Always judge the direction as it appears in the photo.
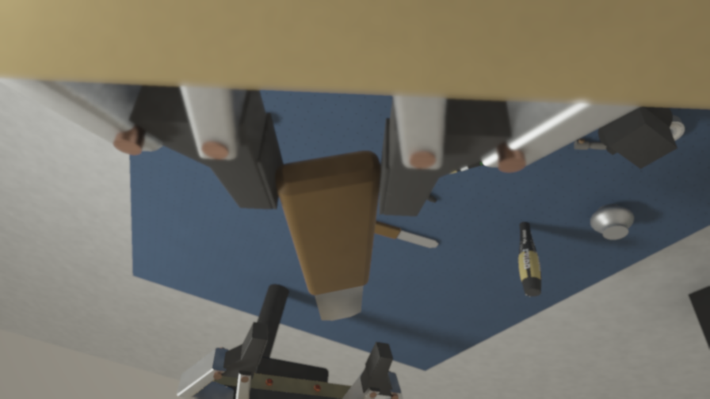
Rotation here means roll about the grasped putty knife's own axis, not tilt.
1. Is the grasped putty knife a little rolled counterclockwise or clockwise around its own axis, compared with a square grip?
Counterclockwise
